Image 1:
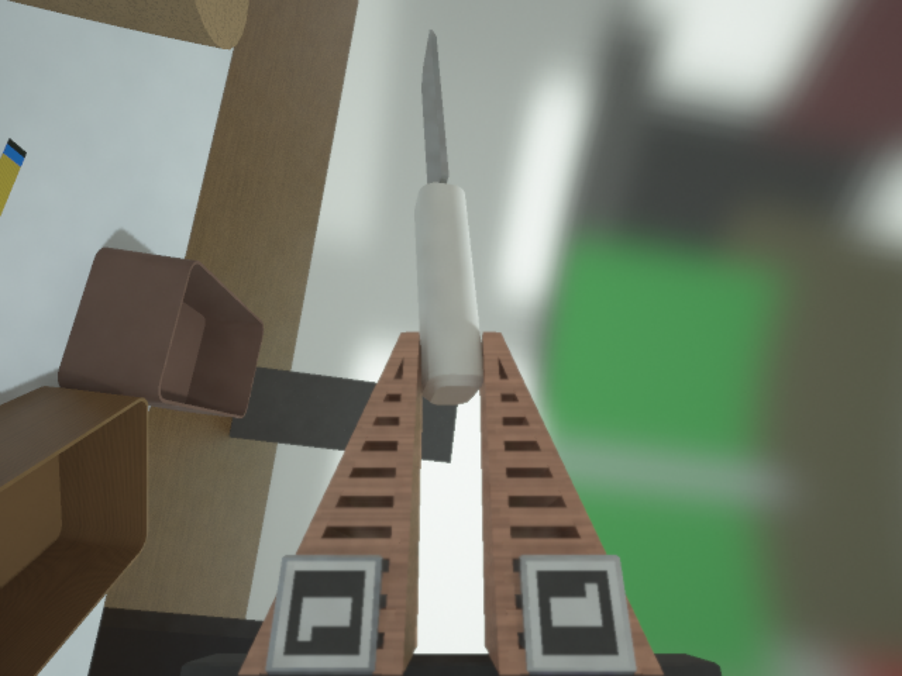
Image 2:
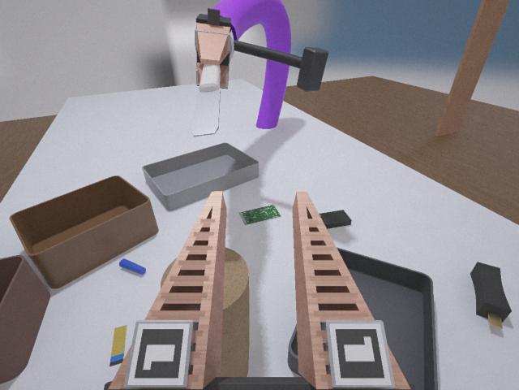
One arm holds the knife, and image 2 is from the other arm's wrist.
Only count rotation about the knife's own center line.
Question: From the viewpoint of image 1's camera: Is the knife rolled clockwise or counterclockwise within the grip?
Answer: Clockwise

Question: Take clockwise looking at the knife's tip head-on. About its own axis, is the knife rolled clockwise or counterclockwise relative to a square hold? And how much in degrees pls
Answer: Counterclockwise, 12°

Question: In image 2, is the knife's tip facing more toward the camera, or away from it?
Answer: Toward
